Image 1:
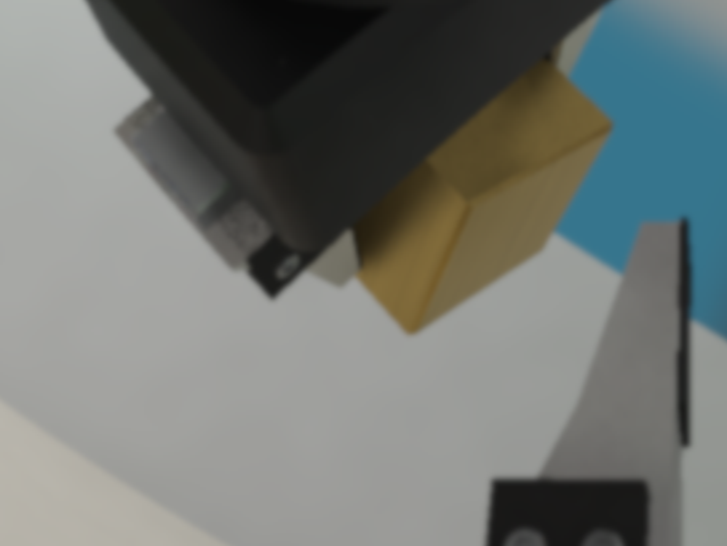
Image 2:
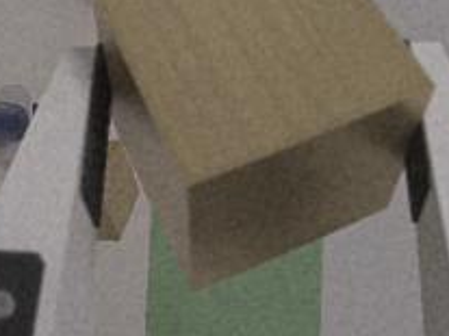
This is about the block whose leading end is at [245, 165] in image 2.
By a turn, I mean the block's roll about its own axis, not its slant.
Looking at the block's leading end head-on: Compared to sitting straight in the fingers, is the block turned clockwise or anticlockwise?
clockwise
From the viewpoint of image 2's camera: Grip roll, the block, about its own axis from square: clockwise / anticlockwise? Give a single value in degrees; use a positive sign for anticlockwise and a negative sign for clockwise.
+25
